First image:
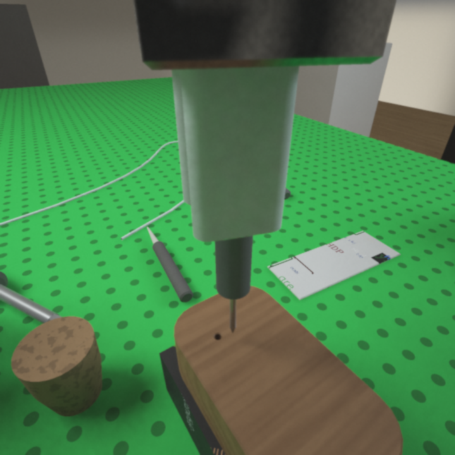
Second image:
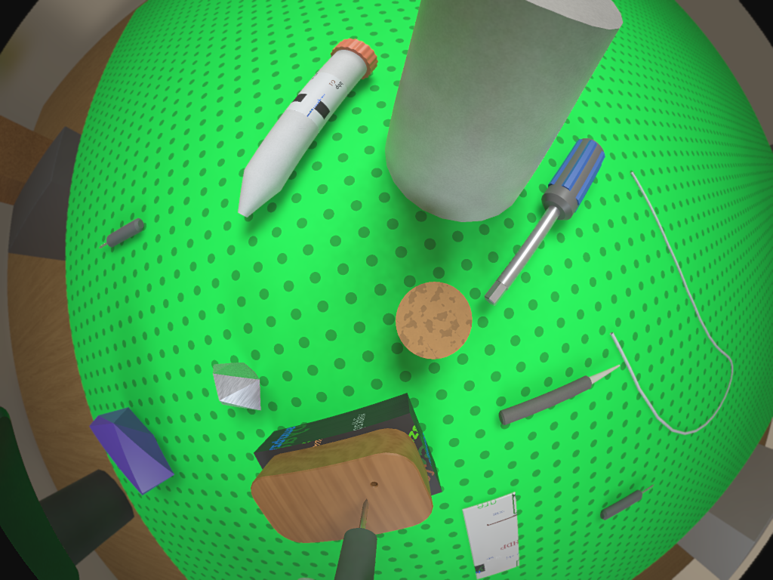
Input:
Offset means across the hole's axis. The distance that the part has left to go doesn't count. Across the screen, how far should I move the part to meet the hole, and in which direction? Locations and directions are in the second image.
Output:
2.0 mm to the right

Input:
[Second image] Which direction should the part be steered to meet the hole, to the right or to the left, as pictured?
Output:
It should be steered to the right.

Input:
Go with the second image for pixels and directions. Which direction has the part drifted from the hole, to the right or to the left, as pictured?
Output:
It has drifted to the left.

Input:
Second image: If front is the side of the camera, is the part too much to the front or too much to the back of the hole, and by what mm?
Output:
Too much to the back, 4.9 mm.

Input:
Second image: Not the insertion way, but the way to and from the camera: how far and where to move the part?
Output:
4.9 mm closer to the camera
